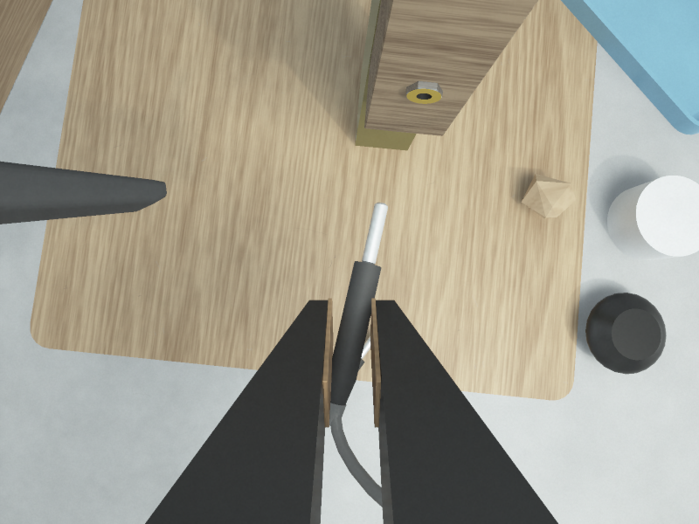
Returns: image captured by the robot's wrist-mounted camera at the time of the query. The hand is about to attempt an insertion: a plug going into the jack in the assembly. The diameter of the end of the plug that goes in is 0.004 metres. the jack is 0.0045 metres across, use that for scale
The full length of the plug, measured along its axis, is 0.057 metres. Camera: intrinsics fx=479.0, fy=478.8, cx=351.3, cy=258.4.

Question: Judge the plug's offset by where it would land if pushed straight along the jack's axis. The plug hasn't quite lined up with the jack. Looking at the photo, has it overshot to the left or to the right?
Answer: It has overshot to the left.
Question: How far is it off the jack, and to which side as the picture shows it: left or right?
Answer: 9.8 mm to the left
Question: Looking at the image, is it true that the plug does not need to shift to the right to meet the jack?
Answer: No
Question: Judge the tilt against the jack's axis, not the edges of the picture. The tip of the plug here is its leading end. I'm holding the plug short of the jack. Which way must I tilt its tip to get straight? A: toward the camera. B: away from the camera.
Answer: A
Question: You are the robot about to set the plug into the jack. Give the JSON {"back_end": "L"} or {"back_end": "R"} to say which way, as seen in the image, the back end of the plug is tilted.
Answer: {"back_end": "L"}
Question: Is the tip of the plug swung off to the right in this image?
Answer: Yes.
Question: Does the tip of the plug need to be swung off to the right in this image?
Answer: No.
